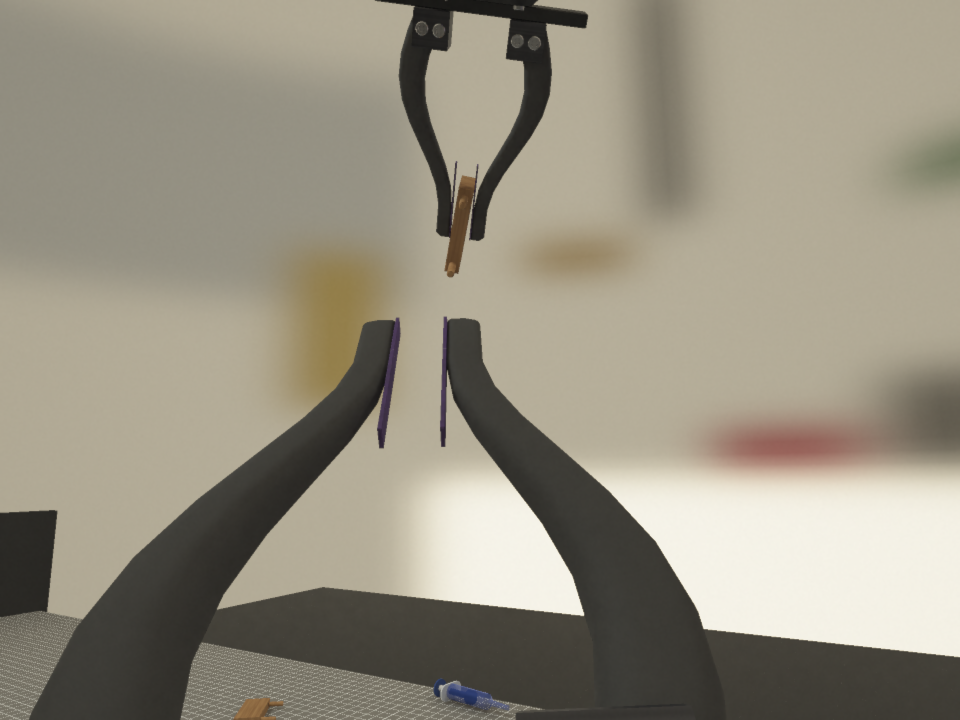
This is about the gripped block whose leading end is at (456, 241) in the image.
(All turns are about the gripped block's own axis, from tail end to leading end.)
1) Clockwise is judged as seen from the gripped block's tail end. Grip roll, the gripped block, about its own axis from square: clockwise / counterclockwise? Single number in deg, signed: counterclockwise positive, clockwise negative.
5
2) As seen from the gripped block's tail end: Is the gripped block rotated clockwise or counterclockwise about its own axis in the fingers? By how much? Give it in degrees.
Counterclockwise, 5°
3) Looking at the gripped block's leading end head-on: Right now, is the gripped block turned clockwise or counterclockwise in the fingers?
Clockwise
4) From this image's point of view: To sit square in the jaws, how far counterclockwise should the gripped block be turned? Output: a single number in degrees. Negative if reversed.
5
